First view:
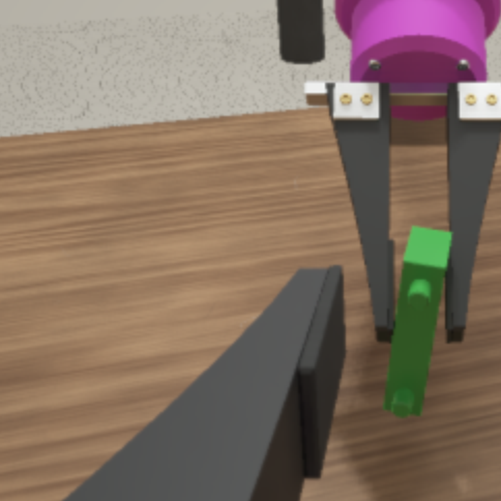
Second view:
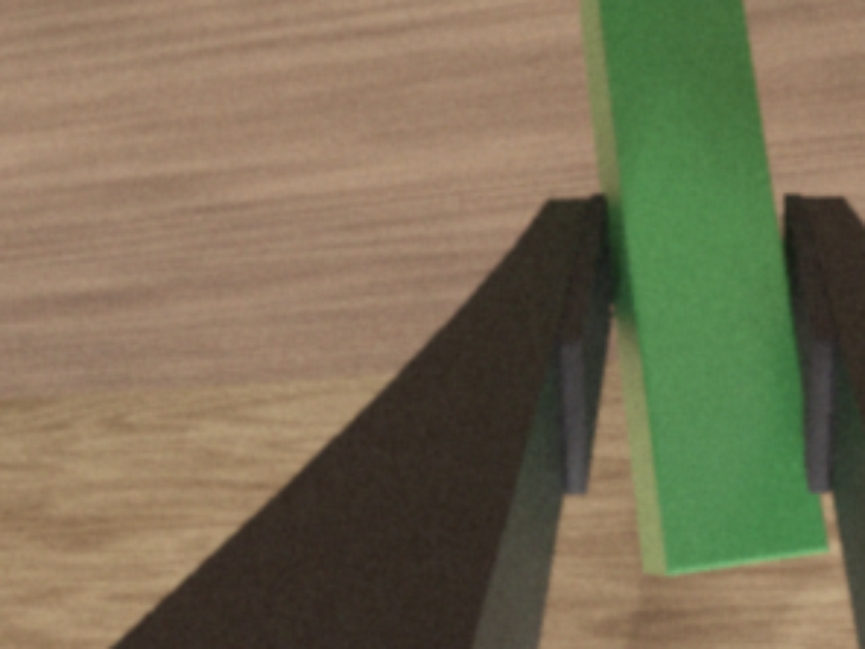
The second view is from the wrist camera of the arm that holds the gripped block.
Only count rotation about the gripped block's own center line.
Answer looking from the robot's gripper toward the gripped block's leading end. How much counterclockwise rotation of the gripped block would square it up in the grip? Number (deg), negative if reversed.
-7
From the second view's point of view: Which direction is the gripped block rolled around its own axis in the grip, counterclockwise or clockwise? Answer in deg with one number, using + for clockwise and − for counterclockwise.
-7
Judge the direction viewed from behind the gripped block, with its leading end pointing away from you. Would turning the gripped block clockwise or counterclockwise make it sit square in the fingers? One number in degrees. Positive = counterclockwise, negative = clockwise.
-7
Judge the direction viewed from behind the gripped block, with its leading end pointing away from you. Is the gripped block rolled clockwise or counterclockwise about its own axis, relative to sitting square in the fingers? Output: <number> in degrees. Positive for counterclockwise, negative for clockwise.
7
